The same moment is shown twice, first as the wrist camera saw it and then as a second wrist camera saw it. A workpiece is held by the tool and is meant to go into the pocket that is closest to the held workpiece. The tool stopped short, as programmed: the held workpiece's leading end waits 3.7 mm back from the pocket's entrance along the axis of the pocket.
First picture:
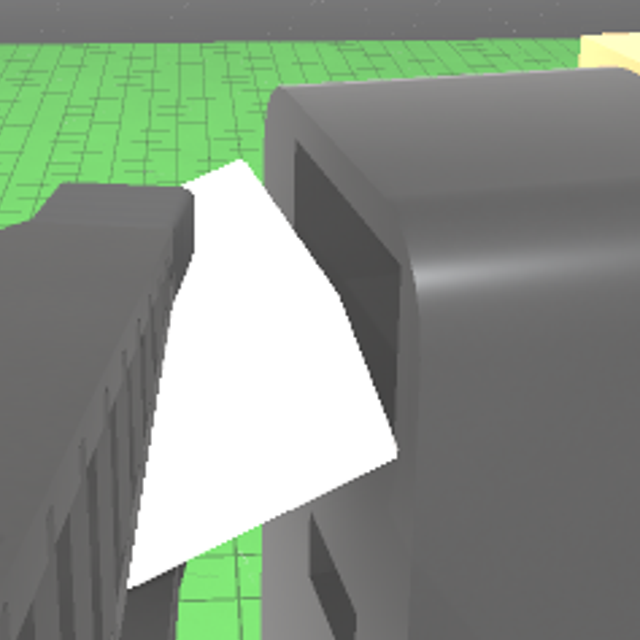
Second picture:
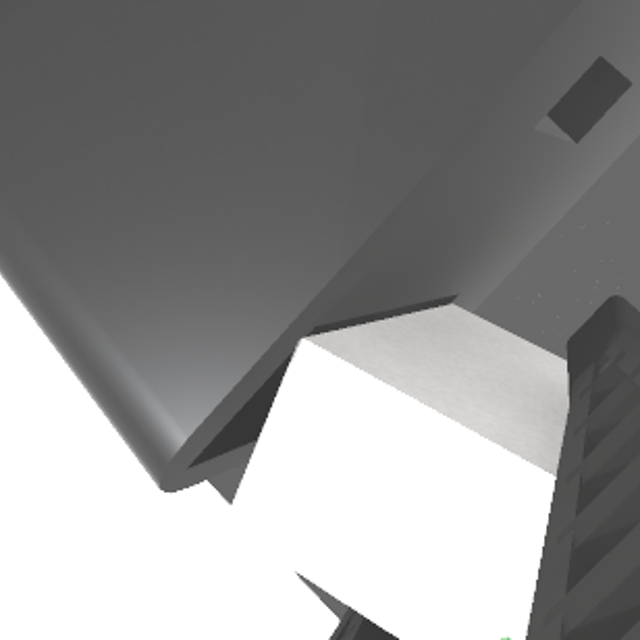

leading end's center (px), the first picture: (313, 289)
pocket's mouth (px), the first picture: (338, 276)
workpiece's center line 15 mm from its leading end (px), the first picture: (191, 346)
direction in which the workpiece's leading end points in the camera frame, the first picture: [0.91, -0.40, 0.13]
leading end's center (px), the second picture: (355, 393)
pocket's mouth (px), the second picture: (344, 367)
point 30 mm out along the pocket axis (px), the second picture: (515, 567)
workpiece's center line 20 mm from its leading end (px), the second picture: (504, 476)
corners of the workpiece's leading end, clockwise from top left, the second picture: (299, 339), (447, 305), (395, 430), (226, 517)
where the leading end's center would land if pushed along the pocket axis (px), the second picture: (335, 369)
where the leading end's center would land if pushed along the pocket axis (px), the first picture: (344, 286)
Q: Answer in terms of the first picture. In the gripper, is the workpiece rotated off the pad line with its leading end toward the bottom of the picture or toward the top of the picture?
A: up
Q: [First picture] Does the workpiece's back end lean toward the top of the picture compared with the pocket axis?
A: no
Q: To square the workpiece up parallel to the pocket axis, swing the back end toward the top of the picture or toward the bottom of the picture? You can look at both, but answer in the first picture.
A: up
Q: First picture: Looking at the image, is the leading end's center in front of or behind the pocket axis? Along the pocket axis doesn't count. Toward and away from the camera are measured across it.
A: in front
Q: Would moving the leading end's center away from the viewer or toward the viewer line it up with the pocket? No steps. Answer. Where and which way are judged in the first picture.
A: away
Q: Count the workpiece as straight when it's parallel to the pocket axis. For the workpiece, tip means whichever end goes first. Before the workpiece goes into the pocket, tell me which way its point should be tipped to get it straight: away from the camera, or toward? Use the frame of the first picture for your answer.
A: Away
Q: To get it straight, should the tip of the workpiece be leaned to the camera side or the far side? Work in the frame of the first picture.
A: Lean it 9° to the far side.
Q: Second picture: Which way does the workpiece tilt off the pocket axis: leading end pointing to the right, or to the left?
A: left
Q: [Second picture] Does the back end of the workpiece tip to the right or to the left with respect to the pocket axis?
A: right
